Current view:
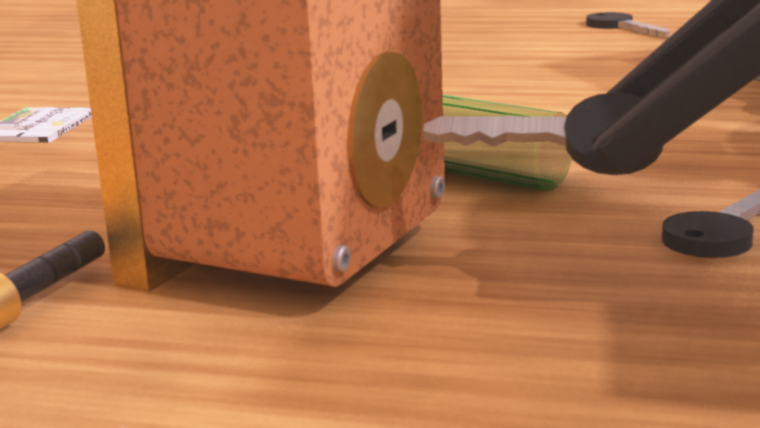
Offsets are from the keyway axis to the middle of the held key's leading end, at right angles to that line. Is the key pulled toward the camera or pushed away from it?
pushed
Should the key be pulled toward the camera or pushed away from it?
pulled
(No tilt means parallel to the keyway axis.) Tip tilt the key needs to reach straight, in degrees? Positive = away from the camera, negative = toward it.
+16°
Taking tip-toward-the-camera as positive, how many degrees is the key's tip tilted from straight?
16 degrees
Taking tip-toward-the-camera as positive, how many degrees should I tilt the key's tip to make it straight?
-16 degrees
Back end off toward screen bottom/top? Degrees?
Toward screen top, 5°
